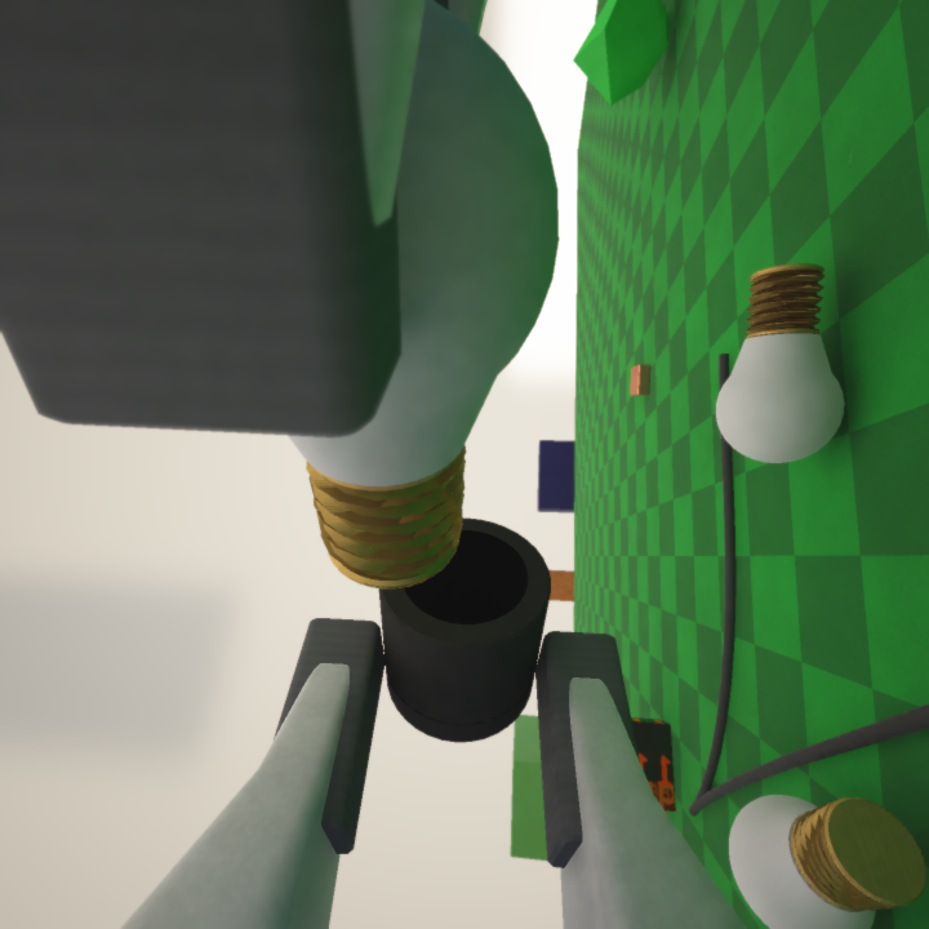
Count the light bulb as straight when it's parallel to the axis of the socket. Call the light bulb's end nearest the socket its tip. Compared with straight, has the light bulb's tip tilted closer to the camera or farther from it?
Farther from the camera.
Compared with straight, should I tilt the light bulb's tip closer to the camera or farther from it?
Closer to the camera.
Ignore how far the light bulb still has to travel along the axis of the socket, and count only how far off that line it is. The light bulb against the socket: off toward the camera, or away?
toward the camera
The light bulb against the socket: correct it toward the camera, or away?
away
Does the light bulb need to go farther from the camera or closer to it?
Farther from the camera, by 4 mm.
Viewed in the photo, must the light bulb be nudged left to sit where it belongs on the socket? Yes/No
No
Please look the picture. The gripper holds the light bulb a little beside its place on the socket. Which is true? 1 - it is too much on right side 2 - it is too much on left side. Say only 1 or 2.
2
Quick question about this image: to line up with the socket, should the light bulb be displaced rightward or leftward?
It should be displaced rightward.
